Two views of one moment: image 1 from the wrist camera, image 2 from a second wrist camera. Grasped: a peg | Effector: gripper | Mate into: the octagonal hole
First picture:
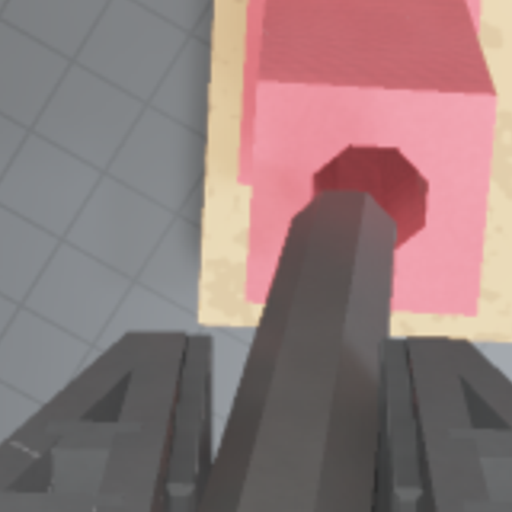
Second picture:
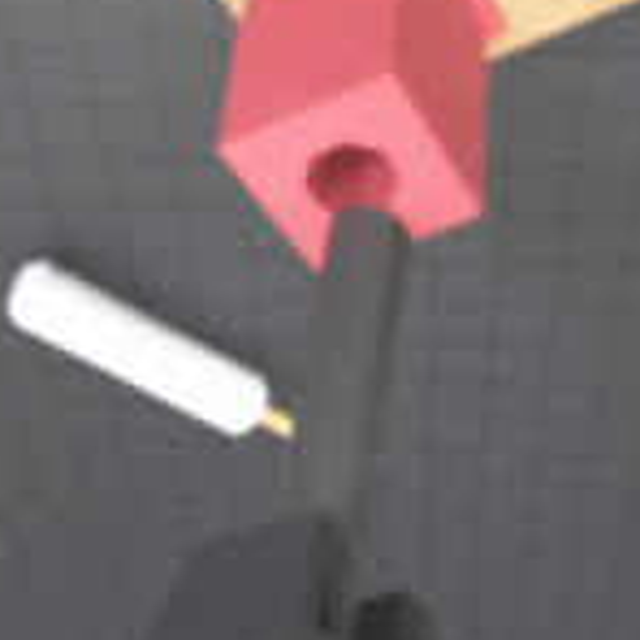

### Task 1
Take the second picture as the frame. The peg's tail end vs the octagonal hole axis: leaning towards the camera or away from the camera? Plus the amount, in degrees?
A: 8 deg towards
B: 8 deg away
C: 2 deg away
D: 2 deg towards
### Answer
B
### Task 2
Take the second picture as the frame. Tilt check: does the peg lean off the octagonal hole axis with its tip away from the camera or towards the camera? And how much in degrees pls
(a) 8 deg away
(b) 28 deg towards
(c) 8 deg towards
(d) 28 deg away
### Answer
c
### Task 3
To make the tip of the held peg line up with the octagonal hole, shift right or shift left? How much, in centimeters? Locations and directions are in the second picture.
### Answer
Left, 0.25 cm
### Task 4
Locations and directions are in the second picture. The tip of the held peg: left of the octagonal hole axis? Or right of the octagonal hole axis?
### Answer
Right
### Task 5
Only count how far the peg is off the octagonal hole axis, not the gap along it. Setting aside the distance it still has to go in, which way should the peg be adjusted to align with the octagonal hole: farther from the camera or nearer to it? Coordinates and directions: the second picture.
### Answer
Nearer
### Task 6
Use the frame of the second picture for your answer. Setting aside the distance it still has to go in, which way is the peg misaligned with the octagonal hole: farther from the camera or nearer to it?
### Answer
Farther
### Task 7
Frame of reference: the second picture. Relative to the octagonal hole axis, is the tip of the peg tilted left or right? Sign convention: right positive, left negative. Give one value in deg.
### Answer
4
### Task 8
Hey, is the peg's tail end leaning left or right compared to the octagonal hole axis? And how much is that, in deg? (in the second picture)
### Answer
Left, 4 deg
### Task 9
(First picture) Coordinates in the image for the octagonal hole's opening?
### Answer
(369, 200)
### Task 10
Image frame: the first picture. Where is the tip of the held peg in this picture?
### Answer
(343, 242)
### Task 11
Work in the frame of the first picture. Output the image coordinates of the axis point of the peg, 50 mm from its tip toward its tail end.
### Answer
(295, 489)
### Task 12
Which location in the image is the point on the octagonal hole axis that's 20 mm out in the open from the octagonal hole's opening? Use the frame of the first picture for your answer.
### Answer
(377, 299)
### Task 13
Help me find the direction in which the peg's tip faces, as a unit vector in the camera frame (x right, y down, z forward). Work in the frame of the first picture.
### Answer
[0.09, -0.09, 0.99]
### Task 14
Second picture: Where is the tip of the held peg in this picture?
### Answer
(369, 232)
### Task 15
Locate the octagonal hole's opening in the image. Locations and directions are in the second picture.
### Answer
(352, 181)
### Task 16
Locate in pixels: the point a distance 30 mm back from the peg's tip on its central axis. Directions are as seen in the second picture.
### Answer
(329, 467)
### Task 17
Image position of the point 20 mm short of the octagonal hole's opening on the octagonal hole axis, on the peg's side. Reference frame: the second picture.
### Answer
(339, 313)
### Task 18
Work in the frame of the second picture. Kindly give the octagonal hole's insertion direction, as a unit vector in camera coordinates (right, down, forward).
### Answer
[0.09, -0.84, 0.53]
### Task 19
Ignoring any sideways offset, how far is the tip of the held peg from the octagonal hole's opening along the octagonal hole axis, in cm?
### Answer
0.65 cm
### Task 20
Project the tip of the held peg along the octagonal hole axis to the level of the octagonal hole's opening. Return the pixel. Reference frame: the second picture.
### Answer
(372, 191)
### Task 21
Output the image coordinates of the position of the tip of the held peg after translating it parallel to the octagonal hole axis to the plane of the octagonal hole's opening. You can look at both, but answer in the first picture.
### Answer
(341, 212)
